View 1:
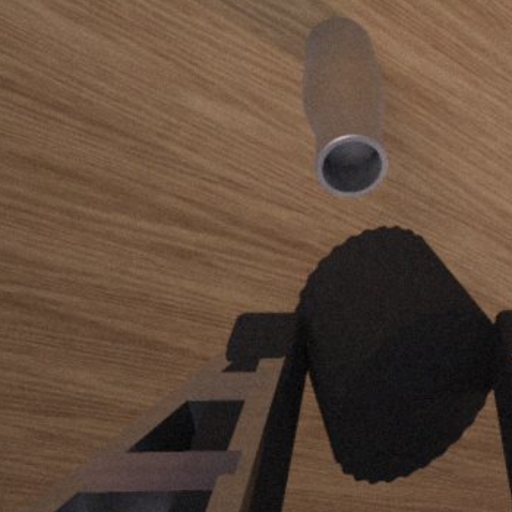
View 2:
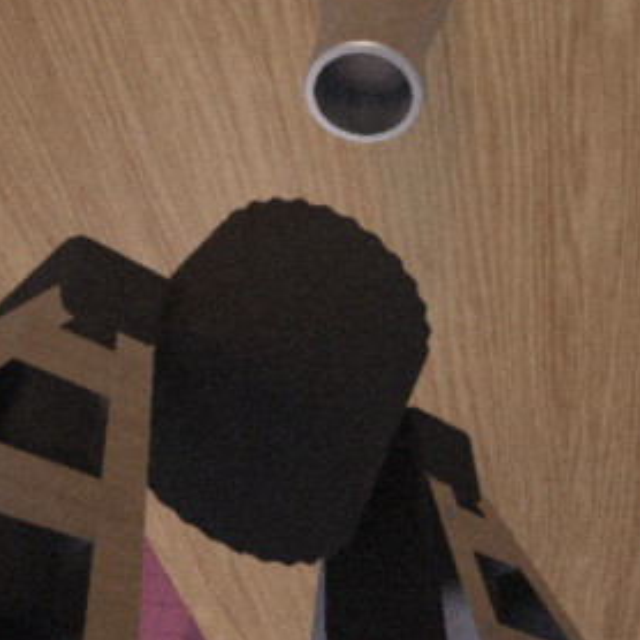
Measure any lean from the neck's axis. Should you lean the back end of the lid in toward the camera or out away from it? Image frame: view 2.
away
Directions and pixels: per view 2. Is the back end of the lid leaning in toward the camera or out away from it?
toward
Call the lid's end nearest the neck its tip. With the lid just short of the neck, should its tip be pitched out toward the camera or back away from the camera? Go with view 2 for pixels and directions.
Out toward the camera
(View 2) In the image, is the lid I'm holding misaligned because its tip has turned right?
Yes
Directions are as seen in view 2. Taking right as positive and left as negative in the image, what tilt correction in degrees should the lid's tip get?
-17°
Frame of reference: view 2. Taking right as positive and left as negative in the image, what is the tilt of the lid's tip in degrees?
17°
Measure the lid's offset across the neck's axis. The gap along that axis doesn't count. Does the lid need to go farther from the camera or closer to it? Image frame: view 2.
Closer to the camera, by 0.6 mm.
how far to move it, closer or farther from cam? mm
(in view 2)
closer, 0.6 mm
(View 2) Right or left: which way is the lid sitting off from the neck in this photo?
left
